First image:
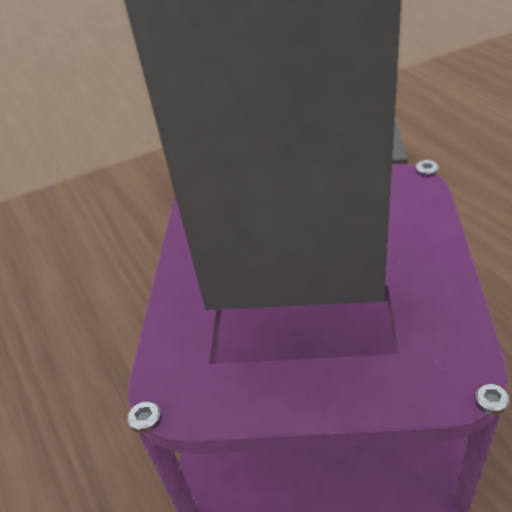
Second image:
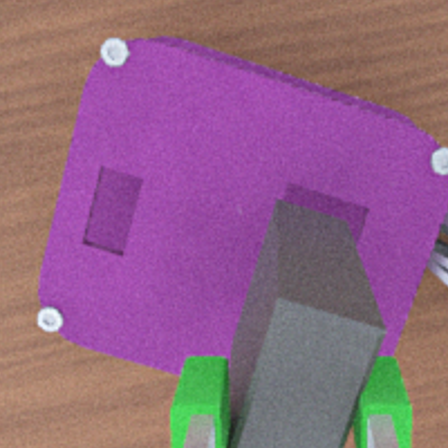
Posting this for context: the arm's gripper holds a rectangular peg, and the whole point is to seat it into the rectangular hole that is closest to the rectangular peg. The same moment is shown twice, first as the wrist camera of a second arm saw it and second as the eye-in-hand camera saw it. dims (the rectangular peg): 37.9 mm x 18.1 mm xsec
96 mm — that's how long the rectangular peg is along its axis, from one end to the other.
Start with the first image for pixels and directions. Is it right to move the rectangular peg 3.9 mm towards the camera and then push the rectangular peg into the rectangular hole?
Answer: Yes. It's already straight, so go ahead.

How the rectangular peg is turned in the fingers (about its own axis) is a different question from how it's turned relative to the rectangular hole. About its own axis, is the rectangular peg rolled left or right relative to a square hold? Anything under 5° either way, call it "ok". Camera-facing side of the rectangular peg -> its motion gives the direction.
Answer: left
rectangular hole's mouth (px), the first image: (303, 322)
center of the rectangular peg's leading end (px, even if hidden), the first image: (295, 280)
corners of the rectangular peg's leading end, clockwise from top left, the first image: (219, 261), (371, 254), (377, 302), (212, 309)
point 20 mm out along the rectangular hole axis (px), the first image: (297, 256)
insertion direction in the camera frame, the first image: [0.03, 0.68, 0.73]
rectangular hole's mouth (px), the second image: (303, 271)
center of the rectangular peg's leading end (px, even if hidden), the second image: (288, 280)
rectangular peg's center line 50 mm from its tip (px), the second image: (291, 339)
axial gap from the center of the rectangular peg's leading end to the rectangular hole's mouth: 9.7 mm
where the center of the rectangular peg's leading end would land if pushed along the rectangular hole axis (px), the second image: (288, 271)
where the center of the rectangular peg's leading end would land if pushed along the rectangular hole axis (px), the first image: (298, 311)
